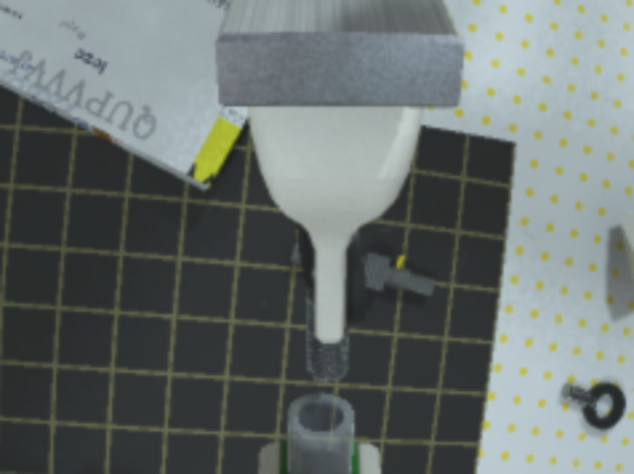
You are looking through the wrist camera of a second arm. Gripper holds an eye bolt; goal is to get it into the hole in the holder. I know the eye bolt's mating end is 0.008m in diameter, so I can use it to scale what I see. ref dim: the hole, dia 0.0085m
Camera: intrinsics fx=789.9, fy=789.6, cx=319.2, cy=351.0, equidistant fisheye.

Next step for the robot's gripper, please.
Tilt the eye bolt's rear end 7 deg to the far side, pivoting on its tip. Shift the eye bolt 1.1 mm left and 12.8 mm to the near side. Then push it straight in.
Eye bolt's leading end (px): (327, 367)
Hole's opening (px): (320, 415)
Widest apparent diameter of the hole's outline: 47 px
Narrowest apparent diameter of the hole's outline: 32 px
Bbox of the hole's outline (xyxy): [297, 399, 344, 431]
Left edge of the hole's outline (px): (297, 414)
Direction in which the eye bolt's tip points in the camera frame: [0.00, 0.70, 0.72]
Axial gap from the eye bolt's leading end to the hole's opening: 0.6 mm
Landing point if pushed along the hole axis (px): (327, 369)
